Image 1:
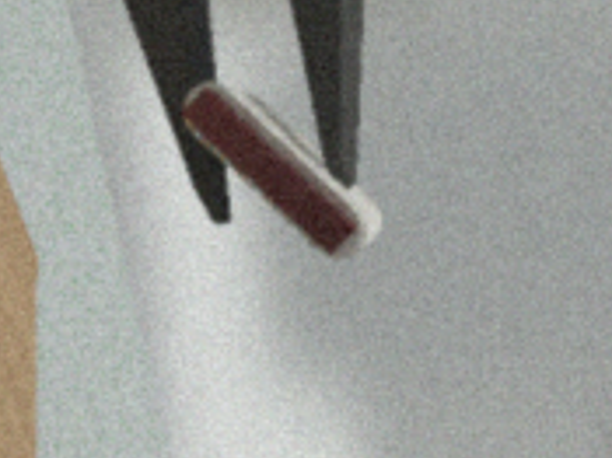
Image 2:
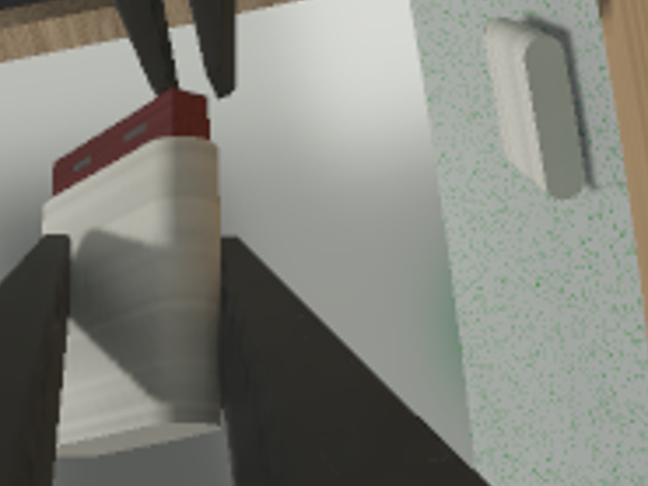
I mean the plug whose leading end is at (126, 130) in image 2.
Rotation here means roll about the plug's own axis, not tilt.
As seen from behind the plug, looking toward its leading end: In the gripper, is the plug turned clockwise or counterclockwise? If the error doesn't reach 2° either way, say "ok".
clockwise
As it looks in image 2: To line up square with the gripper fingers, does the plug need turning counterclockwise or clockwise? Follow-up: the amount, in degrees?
counterclockwise, 31°
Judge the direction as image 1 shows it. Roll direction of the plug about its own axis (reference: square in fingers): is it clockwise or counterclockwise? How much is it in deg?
counterclockwise, 31°
